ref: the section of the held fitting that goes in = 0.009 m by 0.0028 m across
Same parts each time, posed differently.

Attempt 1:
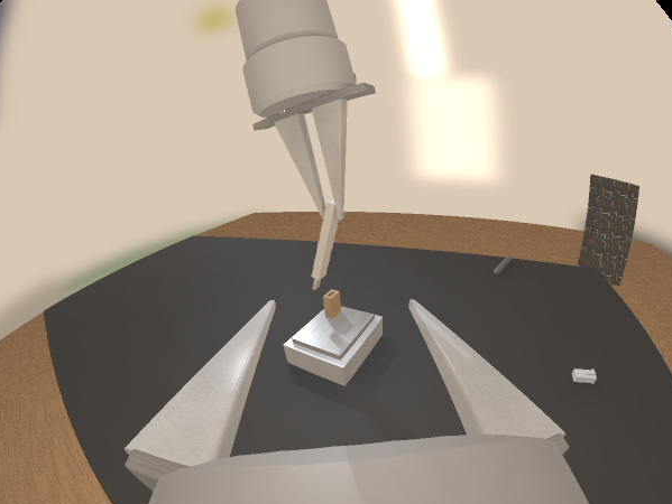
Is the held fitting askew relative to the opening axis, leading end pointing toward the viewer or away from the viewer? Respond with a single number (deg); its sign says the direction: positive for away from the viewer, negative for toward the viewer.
9

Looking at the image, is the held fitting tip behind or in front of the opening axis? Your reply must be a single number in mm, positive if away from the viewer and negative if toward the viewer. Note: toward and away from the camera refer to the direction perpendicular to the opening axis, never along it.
3.9

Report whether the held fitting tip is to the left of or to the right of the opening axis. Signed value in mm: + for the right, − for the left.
-13.7

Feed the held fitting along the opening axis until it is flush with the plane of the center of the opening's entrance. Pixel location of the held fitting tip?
[316, 293]

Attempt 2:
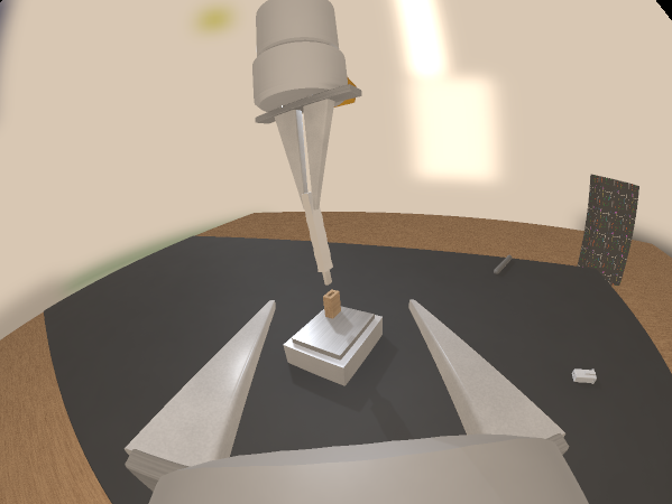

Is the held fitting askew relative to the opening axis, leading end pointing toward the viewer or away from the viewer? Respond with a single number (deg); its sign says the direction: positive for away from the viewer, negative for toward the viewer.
-5

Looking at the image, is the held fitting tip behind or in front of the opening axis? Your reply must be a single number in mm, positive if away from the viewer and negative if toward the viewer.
1.3

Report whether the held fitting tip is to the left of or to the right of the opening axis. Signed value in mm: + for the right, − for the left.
-1.0

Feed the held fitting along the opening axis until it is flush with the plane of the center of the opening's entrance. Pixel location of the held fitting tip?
[330, 293]

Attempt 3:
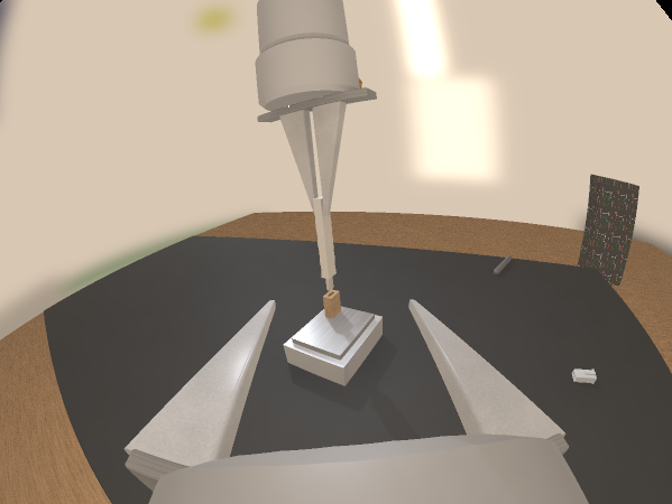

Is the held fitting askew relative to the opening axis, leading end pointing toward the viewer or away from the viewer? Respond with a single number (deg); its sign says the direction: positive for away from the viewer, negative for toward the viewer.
0

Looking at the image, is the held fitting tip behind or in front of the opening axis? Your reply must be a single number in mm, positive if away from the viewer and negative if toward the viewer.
0.0

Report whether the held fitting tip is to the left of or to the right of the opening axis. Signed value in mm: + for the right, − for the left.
0.0

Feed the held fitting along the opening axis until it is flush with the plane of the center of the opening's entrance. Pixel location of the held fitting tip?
[331, 293]

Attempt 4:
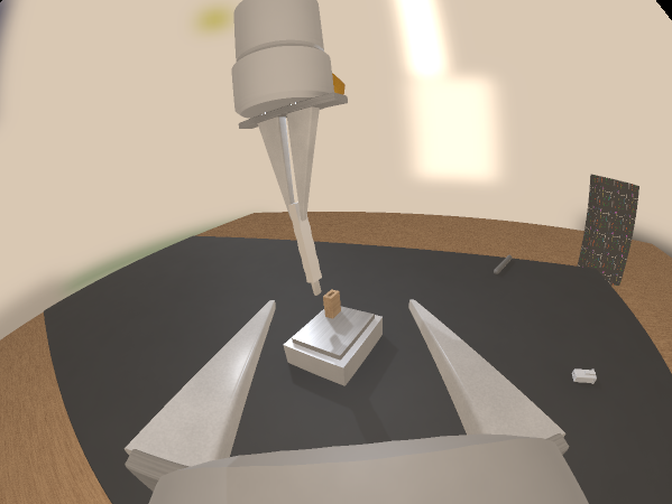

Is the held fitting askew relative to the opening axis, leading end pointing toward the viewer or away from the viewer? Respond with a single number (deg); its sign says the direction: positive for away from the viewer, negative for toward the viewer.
-5

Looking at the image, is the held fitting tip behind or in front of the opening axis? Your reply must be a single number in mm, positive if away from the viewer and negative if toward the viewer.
-3.2

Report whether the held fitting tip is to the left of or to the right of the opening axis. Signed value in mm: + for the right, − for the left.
-12.1

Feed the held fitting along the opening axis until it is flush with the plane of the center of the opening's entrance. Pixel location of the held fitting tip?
[318, 296]

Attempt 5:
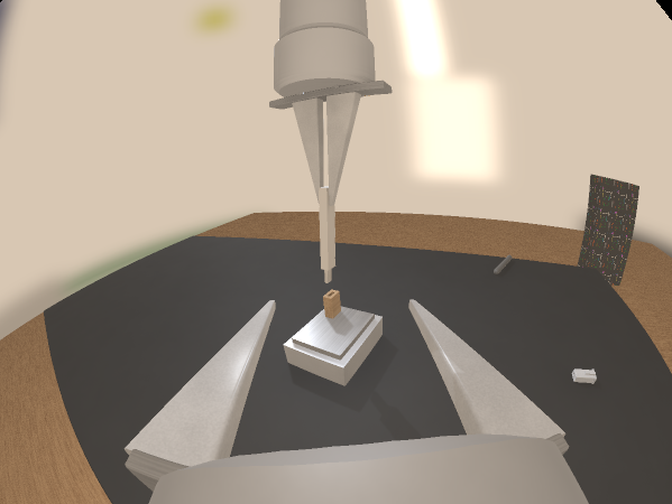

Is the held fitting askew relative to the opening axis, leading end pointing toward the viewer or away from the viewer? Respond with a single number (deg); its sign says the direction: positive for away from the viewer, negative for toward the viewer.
-1

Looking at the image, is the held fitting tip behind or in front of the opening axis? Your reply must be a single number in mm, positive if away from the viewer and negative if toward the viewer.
-1.7

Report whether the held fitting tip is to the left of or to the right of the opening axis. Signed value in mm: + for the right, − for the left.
-1.2

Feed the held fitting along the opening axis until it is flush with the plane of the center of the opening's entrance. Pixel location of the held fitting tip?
[329, 294]

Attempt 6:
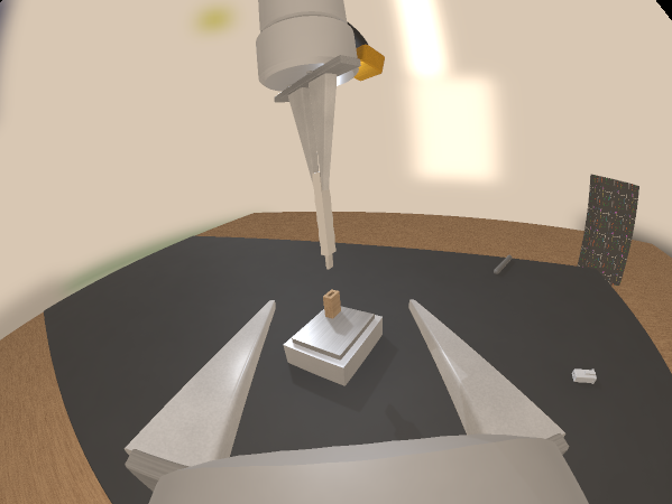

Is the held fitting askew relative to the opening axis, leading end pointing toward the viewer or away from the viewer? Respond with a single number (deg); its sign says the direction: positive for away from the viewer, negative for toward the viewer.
-1

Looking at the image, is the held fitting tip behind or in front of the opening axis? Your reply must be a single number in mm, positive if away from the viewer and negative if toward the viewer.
1.0

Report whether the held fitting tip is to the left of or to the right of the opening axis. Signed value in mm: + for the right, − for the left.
1.8

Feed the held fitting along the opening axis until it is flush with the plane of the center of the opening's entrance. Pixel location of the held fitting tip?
[332, 293]

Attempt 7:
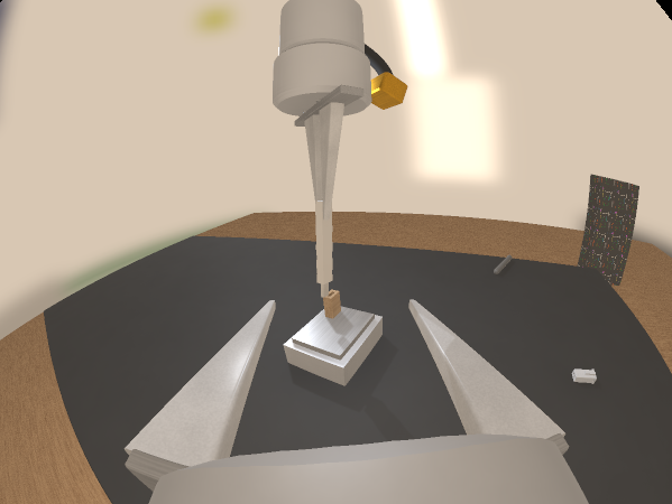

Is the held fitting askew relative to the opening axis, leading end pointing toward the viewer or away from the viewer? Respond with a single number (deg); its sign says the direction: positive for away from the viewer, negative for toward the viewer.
-5

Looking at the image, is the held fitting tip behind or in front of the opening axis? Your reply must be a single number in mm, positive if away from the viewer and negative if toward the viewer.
-8.3

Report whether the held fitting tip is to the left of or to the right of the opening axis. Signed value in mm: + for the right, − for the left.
-5.8

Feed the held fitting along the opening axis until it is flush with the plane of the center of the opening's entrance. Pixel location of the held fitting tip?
[325, 298]

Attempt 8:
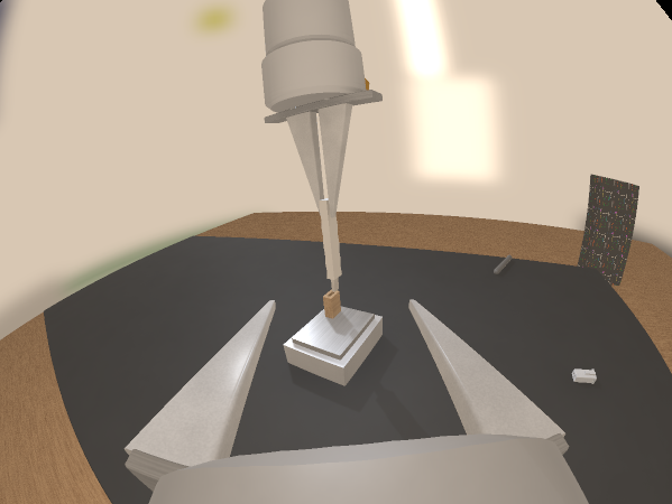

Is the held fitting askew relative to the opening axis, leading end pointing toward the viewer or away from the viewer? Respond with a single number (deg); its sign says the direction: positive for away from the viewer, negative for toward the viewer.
0

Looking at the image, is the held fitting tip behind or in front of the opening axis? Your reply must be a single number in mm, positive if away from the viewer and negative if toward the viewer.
0.5

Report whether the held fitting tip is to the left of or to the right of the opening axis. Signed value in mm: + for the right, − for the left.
4.9

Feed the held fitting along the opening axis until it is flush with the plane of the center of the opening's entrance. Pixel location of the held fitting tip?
[336, 292]
